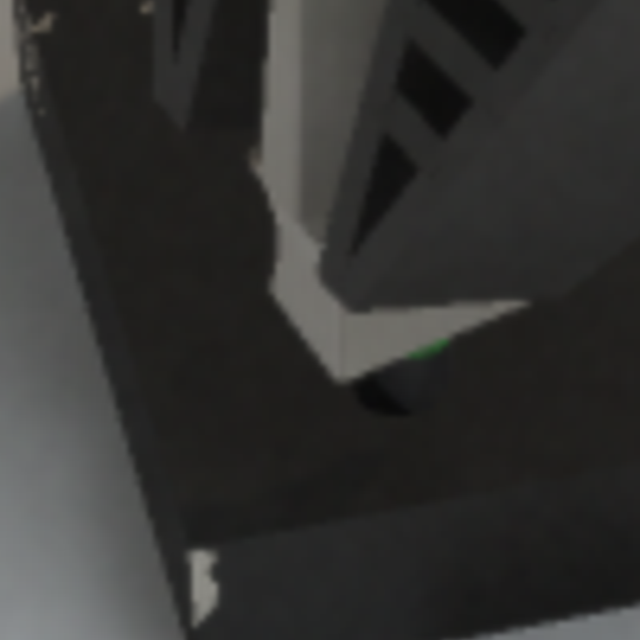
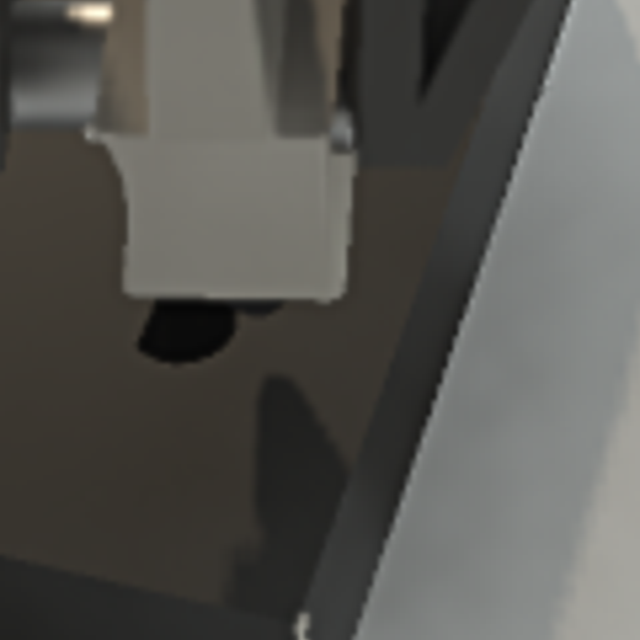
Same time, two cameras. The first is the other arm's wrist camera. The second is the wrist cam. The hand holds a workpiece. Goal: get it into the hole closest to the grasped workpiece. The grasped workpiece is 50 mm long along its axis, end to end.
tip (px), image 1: [419, 399]
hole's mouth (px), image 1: [397, 386]
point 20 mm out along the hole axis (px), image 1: [391, 163]
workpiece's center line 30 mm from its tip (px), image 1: [370, 60]
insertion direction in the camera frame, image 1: [0.04, 0.74, 0.67]
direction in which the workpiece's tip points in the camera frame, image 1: [0.13, 0.72, 0.69]
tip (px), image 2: [258, 297]
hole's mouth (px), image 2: [181, 321]
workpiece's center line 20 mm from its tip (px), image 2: [228, 42]
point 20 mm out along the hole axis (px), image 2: [154, 47]
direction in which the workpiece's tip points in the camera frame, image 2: [0.09, 0.62, 0.78]
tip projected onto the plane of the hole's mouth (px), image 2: [260, 330]
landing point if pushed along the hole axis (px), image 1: [419, 426]
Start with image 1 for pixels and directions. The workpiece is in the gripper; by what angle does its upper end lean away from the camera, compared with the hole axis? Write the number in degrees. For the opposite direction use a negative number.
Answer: -1
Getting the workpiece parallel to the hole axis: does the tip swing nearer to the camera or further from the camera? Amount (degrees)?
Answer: nearer, 1 degree
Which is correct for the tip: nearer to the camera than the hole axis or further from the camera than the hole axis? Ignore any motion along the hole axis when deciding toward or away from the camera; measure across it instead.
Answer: nearer
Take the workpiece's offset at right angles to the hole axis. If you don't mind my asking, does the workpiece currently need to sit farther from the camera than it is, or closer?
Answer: farther
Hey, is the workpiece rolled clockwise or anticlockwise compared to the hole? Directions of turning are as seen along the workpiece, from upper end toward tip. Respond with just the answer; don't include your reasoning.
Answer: anticlockwise
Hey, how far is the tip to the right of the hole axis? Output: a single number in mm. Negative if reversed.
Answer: 1.4
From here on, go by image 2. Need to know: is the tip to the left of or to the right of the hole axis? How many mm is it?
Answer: right, 4.2 mm
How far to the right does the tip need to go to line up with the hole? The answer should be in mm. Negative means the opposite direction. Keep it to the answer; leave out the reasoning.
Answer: -4.2
